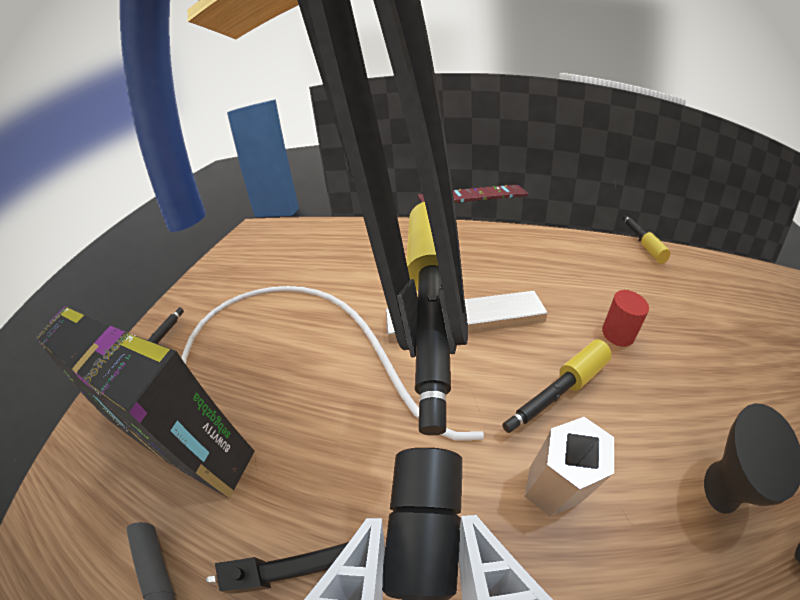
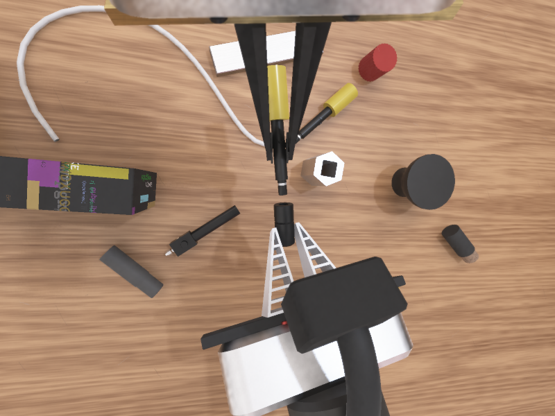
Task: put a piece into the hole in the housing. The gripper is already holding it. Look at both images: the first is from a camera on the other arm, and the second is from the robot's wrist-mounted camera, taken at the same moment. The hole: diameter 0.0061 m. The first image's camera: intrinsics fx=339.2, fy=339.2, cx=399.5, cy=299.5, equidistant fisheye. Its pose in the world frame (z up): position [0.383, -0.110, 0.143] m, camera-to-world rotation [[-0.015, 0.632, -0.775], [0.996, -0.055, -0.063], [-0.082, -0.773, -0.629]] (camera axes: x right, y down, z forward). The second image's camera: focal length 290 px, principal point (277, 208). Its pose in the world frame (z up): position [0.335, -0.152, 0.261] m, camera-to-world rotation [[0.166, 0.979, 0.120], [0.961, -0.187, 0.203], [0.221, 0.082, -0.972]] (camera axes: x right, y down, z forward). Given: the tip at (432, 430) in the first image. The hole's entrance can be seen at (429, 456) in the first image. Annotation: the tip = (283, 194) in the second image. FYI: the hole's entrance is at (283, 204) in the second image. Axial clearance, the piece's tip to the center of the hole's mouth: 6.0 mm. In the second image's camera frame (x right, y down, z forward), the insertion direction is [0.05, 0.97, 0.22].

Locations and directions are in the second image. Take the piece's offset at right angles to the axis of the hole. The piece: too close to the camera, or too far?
Too far
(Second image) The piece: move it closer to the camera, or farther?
Closer
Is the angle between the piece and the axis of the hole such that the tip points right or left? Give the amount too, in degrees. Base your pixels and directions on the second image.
2° right
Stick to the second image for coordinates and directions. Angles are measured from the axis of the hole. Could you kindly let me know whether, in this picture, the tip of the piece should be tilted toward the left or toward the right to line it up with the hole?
The tip should be tilted toward the left.
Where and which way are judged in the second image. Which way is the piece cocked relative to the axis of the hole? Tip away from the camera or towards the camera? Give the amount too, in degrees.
0°
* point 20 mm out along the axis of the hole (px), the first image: (433, 368)
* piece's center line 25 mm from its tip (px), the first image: (432, 333)
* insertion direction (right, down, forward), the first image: [-0.09, 0.73, -0.68]
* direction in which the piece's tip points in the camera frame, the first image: [-0.06, 0.72, -0.69]
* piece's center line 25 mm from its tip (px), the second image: (279, 154)
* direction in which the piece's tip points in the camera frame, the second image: [0.08, 0.97, 0.23]
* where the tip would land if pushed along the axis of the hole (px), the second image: (283, 203)
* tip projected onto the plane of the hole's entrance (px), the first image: (430, 459)
